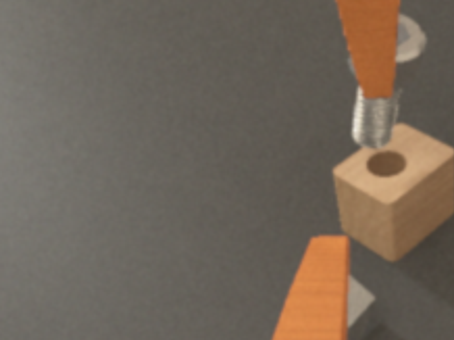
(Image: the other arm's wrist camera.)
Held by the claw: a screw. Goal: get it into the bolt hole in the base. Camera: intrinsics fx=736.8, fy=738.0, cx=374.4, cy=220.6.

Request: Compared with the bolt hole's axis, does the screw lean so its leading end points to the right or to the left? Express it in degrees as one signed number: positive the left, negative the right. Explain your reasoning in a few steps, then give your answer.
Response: Leading end at (371, 135)
10 mm back along its center line: (374, 117)
If it were straight, that would be at (369, 114)
The difference has a component of 5.0 px to the right
At about 2.63 px/mm, that's 5.0 / 2.63 = 1.9 mm
Its tail end leans asin(1.9 / 10) = 11° that way, so its leading end points to the left
Final answer: 11
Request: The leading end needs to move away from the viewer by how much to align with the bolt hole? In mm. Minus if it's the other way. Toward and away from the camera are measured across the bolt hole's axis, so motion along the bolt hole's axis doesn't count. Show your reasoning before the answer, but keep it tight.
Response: Leading end at (371, 135), bolt hole at (386, 163)
Gap along the axis ≈ 10.5 mm
Pushed straight in, it lands at (373, 156)
Its miss has a component of 8.8 px away from the viewer
Scale that way ≈ 1.6 px/mm
Offset = 8.8 / 1.6 = 5.5 mm
Final answer: -5.5
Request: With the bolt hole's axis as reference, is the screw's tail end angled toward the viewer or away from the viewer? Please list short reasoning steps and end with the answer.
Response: If it were straight, the screw would be seen about 53° from end-on
It's seen about 43° from end-on
Its tail end leans 53 - 43 = 10° toward the viewer, so its leading end points away from the viewer
Final answer: toward
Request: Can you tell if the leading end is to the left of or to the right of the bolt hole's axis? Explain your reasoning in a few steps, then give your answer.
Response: Leading end at (371, 135), bolt hole at (386, 163)
Gap along the axis ≈ 10.5 mm
Pushed straight in, it lands at (373, 156)
Its miss has a component of 11.9 px to the left
Scale that way ≈ 2.52 px/mm
Offset = 11.9 / 2.52 = 4.7 mm
Final answer: left
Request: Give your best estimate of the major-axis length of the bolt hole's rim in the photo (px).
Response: 41 px
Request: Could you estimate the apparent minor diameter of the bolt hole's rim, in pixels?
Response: 26 px
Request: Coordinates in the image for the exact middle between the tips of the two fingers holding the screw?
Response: (377, 69)
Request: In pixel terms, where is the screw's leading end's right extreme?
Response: (390, 135)
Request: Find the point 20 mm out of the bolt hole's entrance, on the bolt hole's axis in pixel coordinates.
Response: (383, 122)
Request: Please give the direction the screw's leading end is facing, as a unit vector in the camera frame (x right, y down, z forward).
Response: [-0.12, 0.58, 0.81]
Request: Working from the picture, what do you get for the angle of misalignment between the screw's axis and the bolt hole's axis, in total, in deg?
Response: 15°
